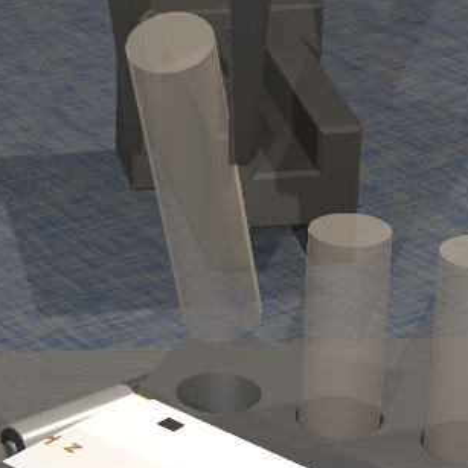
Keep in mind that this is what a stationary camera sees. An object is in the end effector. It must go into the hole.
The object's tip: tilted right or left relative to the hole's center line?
right
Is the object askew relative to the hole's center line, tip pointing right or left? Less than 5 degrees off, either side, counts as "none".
right
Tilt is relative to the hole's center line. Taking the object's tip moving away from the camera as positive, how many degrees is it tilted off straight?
23°
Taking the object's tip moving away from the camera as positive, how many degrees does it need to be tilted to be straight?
-23°
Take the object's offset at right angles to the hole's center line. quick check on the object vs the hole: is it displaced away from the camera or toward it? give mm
away from the camera, 1.3 mm
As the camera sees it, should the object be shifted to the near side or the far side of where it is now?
the near side
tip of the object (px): (222,314)
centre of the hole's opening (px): (218,392)
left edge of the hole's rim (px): (175,391)
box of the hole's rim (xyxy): [175, 372, 261, 413]
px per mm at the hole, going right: 5.0
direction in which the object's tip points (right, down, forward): [0.21, 0.65, 0.73]
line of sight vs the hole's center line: 62 degrees
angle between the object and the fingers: 22 degrees
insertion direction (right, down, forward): [0.02, 0.90, 0.44]
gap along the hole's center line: 16.8 mm
